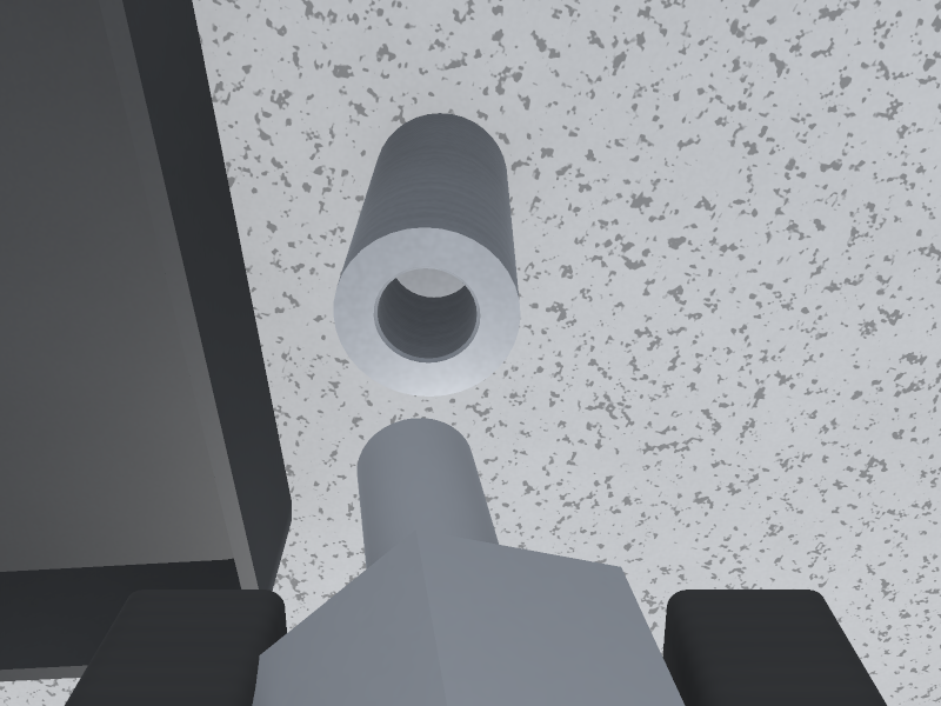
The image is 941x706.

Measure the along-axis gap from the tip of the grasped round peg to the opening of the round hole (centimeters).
2.23 cm

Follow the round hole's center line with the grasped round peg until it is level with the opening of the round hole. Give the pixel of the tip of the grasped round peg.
(427, 342)

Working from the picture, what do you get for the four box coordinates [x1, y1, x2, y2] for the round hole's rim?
[377, 269, 476, 359]

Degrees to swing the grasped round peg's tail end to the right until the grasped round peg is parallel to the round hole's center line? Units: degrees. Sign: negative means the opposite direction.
-9.4

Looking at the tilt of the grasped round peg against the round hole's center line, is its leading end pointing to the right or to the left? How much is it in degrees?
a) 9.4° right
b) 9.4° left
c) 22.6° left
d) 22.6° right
b

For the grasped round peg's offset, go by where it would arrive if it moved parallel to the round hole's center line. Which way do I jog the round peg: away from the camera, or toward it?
toward

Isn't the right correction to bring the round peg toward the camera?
Yes

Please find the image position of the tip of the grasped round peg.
(415, 468)

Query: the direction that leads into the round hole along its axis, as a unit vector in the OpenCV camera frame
[0.00, -0.47, 0.88]

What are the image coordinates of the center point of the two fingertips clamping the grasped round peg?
(475, 639)

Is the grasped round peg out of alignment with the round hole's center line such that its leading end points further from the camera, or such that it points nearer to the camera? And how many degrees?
further, 1.7°

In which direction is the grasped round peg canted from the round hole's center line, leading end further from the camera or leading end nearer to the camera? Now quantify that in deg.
further, 1.7°

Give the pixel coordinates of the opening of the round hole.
(427, 315)

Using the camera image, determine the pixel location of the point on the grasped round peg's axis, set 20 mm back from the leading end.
(450, 644)

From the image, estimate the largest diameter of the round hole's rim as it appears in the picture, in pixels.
100 px

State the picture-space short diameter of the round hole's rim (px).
89 px

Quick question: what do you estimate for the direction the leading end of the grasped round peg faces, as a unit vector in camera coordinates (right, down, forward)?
[-0.16, -0.46, 0.87]
